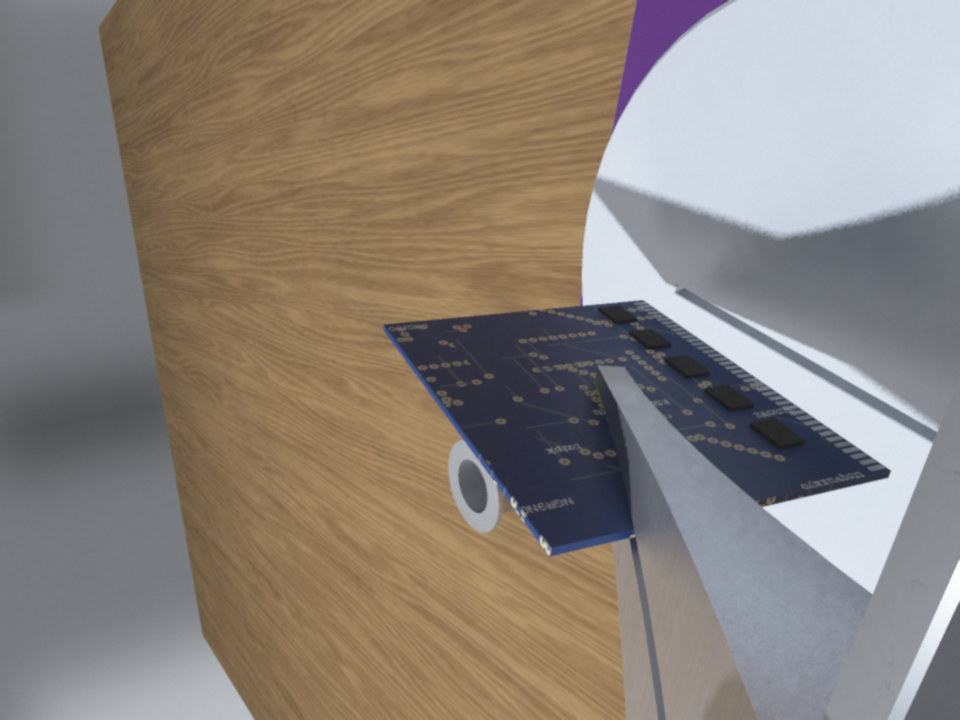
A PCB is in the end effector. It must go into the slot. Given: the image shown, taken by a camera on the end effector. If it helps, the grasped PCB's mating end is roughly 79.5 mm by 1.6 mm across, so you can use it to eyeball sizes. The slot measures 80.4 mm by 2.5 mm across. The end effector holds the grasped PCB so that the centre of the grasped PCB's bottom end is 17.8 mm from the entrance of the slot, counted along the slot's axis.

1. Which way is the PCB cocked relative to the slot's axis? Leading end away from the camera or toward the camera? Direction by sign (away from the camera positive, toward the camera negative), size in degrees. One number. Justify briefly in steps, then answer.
Leading end at (744, 373)
50 mm back along its center line: (540, 402)
If it were straight, that would be at (562, 422)
The difference has a component of 18.2 px away from the camera
At about 3.01 px/mm, that's 18.2 / 3.01 = 6.0 mm
Its back end leans asin(6.0 / 50) = 7° that way, so its leading end points toward the camera
Answer: -7

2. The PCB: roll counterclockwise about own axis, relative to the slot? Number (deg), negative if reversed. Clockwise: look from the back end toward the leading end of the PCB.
3
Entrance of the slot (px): (797, 358)
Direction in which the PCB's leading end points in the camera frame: [0.91, -0.11, 0.40]
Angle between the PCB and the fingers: 69°
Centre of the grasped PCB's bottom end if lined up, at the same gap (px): (744, 372)
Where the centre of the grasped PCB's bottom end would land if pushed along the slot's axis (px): (797, 358)
